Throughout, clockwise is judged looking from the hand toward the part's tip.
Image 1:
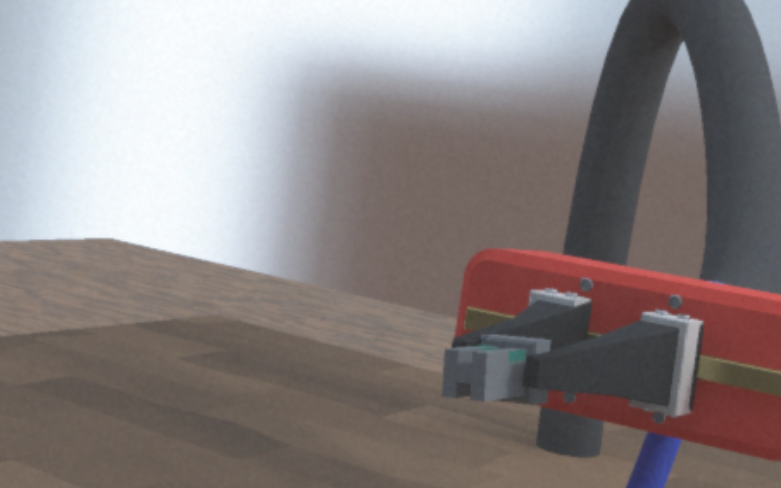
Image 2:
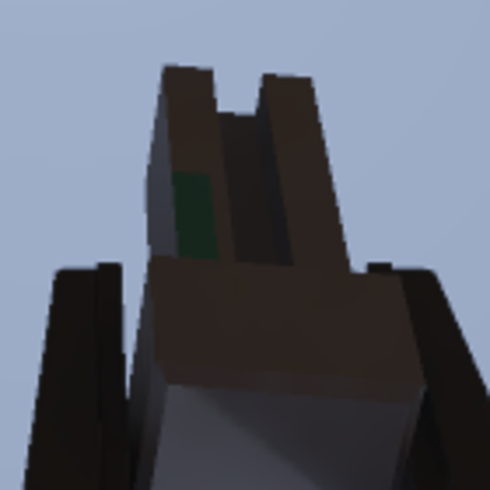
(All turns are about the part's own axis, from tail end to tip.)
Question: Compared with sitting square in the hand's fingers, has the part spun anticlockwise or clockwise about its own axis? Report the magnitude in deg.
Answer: Clockwise, 6 degrees
